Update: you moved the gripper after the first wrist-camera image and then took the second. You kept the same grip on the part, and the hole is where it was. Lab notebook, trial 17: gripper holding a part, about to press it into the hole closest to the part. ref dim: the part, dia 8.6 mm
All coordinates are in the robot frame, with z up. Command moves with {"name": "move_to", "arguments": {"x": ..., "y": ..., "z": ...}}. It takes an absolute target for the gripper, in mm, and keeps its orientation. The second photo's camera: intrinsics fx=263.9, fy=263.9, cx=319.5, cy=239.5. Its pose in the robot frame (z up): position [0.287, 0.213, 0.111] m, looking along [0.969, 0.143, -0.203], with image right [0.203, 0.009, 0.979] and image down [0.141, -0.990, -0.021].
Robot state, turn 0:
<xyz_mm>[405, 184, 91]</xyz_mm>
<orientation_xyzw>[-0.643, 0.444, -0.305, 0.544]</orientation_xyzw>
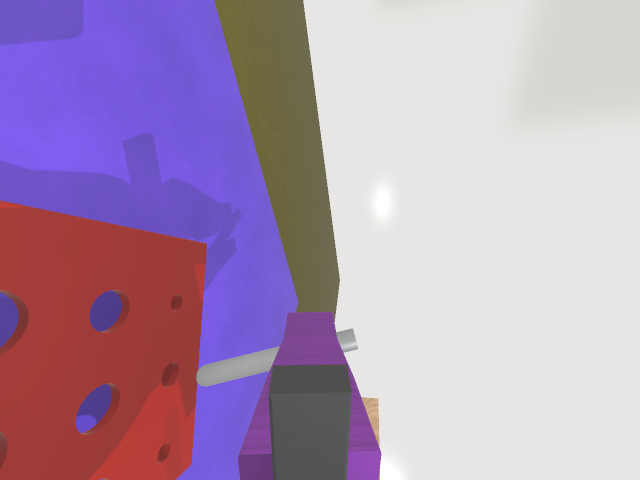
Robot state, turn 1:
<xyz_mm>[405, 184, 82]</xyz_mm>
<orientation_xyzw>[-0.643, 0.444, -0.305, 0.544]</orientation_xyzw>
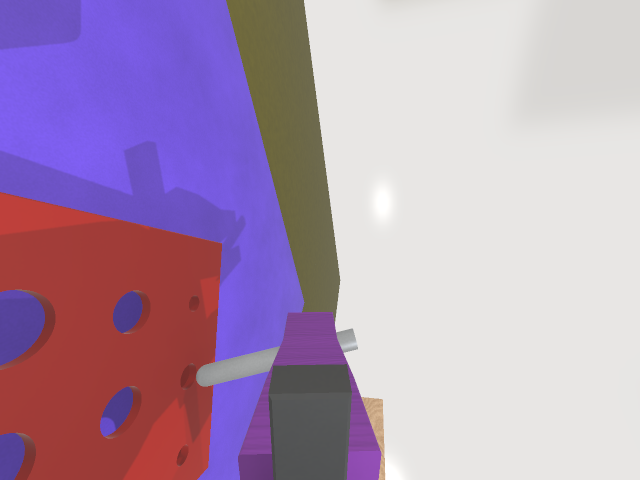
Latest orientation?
[-0.643, 0.444, -0.305, 0.544]
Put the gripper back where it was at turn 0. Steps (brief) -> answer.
Now at [405, 184, 82]
Move by [0, 0, 9]
x: 405 + 0 = 405
y: 184 + 0 = 184
z: 82 + 9 = 91
Answer: {"name": "move_to", "arguments": {"x": 405, "y": 184, "z": 91}}
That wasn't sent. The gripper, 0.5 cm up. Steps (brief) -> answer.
Now at [405, 184, 82]
Move by [0, 0, 5]
x: 405 + 0 = 405
y: 184 + 0 = 184
z: 82 + 5 = 87
Answer: {"name": "move_to", "arguments": {"x": 405, "y": 184, "z": 87}}
